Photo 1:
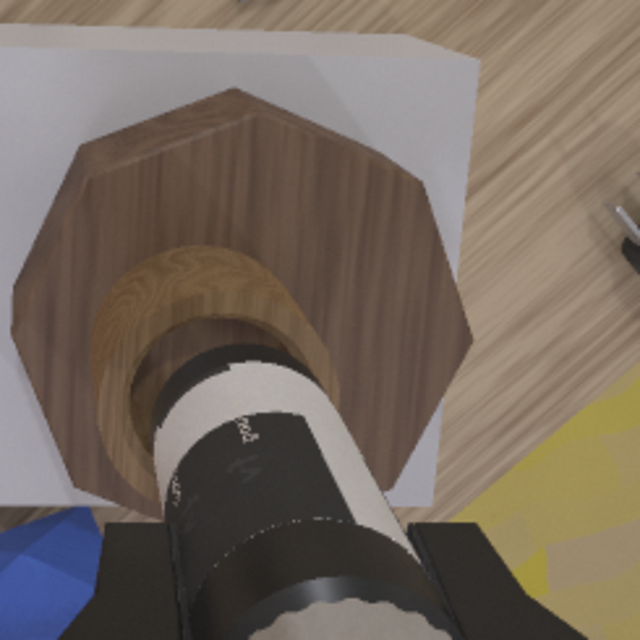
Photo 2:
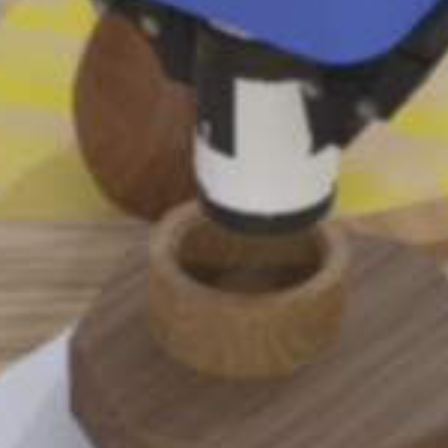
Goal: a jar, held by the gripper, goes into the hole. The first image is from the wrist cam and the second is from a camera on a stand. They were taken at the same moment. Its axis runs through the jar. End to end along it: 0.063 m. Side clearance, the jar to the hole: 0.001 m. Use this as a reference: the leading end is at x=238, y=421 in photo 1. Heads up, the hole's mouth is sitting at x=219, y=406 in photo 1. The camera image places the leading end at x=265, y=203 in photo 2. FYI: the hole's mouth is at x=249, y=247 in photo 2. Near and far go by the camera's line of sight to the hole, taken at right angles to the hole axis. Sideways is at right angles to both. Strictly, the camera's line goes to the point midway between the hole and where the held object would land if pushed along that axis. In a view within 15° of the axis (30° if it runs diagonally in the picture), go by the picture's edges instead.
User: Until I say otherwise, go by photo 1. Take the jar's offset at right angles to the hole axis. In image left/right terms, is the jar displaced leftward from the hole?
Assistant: No

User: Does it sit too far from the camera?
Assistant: No.

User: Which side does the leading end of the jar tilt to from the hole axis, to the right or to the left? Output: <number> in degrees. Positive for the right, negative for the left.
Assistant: 1.7

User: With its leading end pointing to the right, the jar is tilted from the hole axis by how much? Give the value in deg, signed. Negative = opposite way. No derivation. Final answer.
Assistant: 1.7
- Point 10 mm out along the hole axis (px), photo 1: x=232, y=442
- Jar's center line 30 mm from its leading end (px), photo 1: x=289, y=563
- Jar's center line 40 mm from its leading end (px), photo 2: x=268, y=50
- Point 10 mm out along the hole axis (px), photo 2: x=251, y=211
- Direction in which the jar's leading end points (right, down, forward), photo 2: [-0.04, 0.86, 0.51]
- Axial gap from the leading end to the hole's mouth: 10 mm
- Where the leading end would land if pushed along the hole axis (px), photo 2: x=264, y=240
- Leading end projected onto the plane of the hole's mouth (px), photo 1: x=224, y=385
